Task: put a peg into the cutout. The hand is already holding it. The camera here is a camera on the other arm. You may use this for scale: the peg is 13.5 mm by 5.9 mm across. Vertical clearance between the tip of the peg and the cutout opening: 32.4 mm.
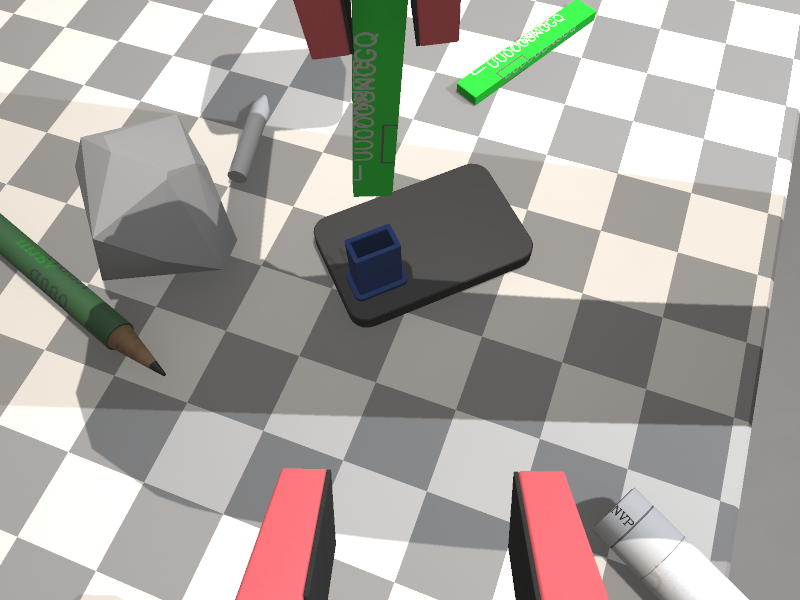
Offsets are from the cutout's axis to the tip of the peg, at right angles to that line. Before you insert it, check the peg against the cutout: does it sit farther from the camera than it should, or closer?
Farther
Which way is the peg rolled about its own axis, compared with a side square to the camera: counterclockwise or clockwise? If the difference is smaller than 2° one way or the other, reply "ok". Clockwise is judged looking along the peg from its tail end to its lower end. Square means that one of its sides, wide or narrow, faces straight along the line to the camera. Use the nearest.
counterclockwise
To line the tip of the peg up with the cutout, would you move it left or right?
left
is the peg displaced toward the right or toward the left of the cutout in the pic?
toward the right
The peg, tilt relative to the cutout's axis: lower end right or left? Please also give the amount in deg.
left, 5°
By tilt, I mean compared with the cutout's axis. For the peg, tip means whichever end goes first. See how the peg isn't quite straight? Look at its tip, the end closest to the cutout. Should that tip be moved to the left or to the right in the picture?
Right
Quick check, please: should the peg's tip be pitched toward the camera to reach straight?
Yes
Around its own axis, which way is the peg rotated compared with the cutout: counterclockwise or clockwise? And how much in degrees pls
clockwise, 19°
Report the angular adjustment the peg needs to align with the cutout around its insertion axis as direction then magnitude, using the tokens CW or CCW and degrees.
CCW 19
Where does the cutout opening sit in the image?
[372, 243]
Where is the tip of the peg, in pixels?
[372, 189]
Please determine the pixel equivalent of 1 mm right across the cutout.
2.6
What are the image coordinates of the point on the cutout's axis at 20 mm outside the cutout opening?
[369, 213]
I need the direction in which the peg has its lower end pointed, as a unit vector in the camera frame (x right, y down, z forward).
[-0.06, 0.45, 0.89]
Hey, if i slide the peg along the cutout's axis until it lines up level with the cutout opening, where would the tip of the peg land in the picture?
[377, 240]
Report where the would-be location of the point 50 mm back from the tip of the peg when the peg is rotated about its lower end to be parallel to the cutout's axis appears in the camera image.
[361, 83]
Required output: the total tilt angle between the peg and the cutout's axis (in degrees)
5°
